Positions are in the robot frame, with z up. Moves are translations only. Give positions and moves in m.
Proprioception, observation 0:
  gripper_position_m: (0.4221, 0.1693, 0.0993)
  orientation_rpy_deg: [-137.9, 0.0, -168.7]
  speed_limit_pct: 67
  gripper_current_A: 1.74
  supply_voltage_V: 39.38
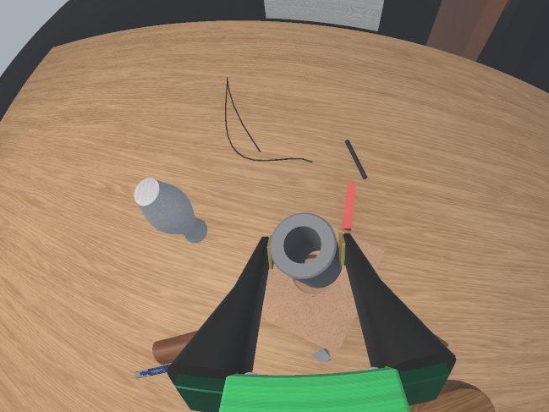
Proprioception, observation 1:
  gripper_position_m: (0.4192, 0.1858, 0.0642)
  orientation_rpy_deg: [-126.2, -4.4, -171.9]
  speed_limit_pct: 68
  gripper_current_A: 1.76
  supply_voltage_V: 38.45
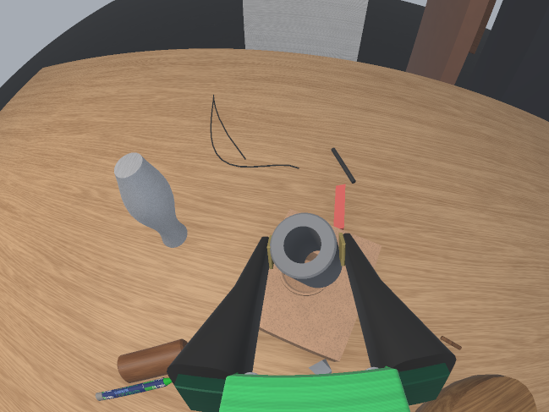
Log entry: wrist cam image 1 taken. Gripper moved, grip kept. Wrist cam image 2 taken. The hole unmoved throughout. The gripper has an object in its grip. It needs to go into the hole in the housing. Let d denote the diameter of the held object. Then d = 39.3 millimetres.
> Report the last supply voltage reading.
38.45 V

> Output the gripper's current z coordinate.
0.0642

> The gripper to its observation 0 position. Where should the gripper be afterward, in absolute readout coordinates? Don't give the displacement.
(0.4221, 0.1693, 0.0993)
